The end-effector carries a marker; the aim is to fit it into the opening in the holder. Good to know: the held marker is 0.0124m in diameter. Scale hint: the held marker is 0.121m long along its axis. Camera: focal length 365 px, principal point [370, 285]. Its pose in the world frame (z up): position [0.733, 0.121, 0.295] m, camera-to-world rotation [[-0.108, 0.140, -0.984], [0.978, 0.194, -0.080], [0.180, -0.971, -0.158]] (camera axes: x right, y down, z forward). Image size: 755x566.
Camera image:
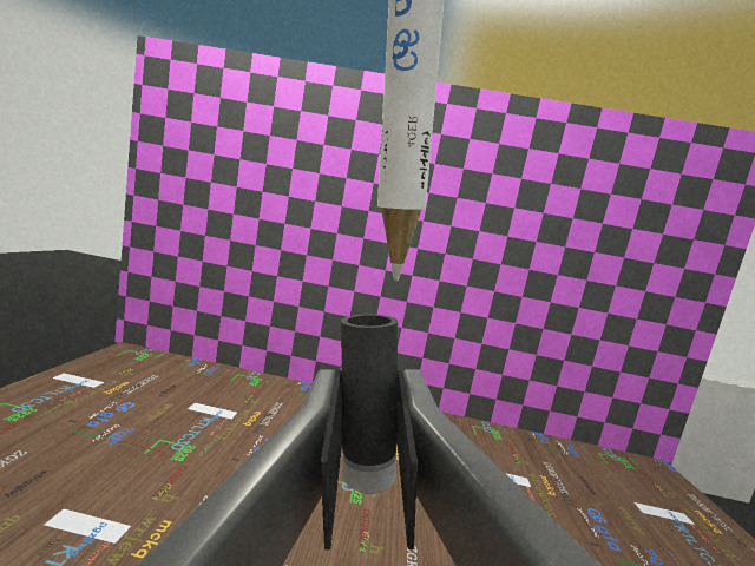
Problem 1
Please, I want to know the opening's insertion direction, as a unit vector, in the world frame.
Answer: [0.00, 0.18, -0.98]
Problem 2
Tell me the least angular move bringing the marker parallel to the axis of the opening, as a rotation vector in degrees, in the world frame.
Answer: [4, -7, -1]
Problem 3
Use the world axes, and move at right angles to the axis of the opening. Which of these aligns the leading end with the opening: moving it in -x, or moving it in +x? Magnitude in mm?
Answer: -x, 5.4 mm
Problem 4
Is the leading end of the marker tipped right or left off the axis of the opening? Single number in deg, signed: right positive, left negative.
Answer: -3
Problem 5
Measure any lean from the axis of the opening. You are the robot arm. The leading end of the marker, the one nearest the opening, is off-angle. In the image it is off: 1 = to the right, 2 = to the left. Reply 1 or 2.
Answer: 2
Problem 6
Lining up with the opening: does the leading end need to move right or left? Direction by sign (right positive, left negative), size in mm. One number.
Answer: -7.5
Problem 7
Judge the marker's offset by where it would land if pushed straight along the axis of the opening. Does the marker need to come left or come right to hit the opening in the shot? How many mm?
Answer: Left, 7.5 mm
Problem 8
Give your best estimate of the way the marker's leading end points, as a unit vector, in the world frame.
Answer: [-0.12, 0.12, -0.99]
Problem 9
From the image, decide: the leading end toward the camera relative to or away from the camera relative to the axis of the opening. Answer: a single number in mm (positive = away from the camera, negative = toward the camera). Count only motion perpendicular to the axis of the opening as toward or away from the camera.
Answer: -6.0
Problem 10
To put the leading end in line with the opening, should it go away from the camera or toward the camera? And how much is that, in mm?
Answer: Away, 6.0 mm
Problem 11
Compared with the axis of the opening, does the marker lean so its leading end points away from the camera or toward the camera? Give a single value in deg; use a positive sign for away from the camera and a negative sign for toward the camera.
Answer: 7
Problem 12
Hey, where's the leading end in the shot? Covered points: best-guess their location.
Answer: [396, 279]
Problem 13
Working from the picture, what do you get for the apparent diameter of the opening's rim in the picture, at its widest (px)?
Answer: 44 px
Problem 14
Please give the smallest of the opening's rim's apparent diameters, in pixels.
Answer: 11 px
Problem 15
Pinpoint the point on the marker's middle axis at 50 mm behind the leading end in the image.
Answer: [410, 75]
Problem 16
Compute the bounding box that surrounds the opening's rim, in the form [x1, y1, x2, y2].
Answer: [347, 315, 391, 325]
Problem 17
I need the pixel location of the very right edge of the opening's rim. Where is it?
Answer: [391, 320]
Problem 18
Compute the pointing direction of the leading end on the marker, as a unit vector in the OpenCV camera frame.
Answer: [-0.05, 0.96, 0.26]
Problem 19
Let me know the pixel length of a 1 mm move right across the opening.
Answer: 3.4
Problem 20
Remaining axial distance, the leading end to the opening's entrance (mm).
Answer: 12.8 mm
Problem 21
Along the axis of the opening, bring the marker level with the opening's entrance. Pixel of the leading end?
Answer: [395, 325]
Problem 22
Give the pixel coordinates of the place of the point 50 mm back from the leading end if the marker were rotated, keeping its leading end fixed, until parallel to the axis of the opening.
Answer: [398, 84]
